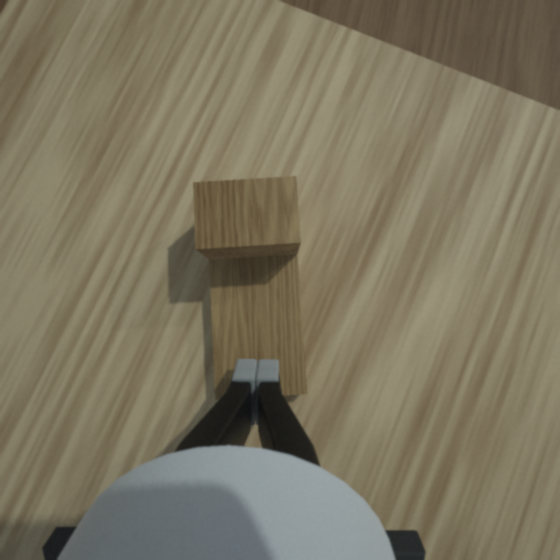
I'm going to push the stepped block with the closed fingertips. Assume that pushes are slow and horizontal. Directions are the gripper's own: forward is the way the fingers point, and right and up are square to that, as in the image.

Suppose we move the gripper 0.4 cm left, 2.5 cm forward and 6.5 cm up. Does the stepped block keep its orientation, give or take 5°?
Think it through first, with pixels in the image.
The push goes from [257, 381] to [251, 239].
In the image, it goes mostly up.
The center of mass is at [253, 266].
The push's line passes through the center of mass.
Pushing up, through the center of mass, slides it with almost no turn.
Answer: Yes.

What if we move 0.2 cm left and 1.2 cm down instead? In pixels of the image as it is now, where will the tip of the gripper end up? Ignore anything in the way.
[253, 402]

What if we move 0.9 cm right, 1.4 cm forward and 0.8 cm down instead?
[276, 379]
